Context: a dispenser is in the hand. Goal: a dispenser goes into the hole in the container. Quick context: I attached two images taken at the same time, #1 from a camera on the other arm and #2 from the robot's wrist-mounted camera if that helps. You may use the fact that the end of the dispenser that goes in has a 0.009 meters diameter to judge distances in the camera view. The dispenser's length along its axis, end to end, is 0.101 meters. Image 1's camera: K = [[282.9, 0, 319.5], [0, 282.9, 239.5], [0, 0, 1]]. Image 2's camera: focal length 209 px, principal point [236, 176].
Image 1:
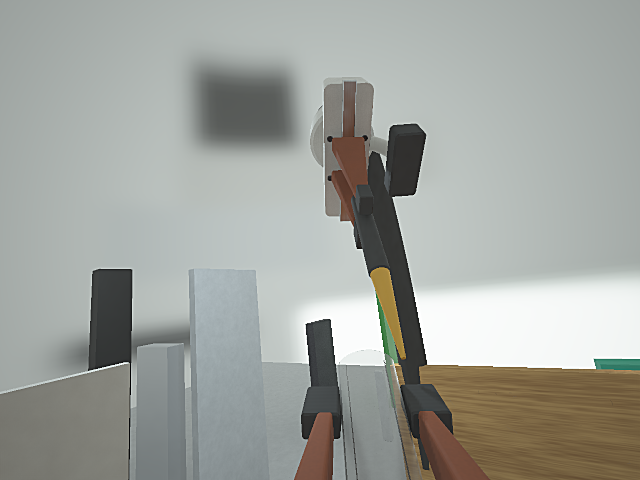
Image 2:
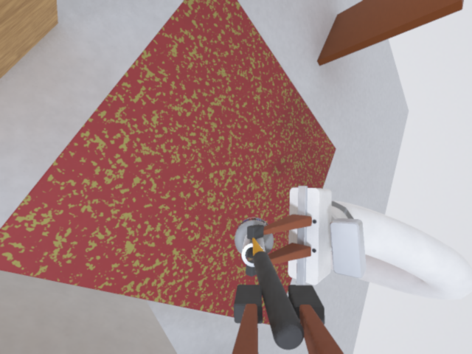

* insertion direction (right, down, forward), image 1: [0.01, 0.57, -0.82]
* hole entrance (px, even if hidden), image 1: [365, 365]
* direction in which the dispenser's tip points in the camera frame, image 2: [-0.03, -0.01, 1.00]
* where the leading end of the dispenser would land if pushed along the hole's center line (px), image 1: [405, 363]
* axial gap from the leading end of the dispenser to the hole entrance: 2 mm
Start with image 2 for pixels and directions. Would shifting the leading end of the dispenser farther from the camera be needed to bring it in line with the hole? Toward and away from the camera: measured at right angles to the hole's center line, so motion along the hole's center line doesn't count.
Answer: yes
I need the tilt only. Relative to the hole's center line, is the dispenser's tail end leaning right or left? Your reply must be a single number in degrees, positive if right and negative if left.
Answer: 7
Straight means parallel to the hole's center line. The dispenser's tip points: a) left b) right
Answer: a
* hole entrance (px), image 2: [253, 255]
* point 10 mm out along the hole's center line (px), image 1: [361, 340]
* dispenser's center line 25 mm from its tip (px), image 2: [257, 250]
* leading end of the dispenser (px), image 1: [403, 358]
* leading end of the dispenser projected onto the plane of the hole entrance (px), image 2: [253, 238]
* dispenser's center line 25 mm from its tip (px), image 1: [387, 299]
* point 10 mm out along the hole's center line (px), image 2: [253, 259]
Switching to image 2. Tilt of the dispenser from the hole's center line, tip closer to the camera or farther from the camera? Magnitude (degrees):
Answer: 2 degrees closer
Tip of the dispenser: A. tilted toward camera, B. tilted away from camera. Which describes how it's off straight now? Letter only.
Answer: A
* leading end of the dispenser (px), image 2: [253, 238]
